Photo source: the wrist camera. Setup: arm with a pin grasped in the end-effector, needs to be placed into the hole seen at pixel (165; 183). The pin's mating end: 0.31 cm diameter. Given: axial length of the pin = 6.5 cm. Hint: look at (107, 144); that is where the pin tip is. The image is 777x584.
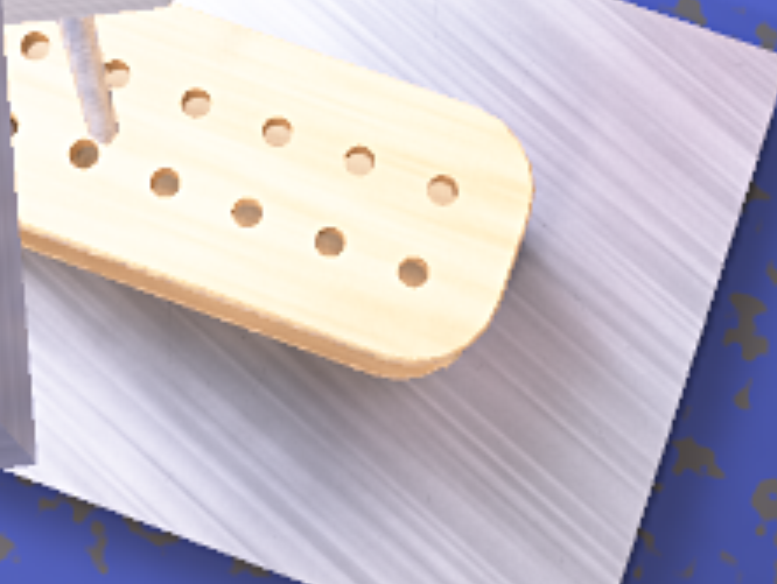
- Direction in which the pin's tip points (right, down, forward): [0.00, 0.30, 0.95]
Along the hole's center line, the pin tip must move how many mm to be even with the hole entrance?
Can't tell exactly from nearly end-on: roughly 9 to 28 mm. A look from the side would settle it.
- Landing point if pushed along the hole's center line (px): (129, 186)
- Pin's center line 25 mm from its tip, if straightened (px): (73, 80)
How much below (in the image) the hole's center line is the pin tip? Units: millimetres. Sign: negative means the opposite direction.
0
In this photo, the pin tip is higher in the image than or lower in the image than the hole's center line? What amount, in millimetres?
0 mm
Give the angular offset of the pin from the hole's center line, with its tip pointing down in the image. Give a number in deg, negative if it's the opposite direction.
7.5
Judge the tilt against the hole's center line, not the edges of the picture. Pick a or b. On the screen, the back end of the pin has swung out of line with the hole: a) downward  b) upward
b
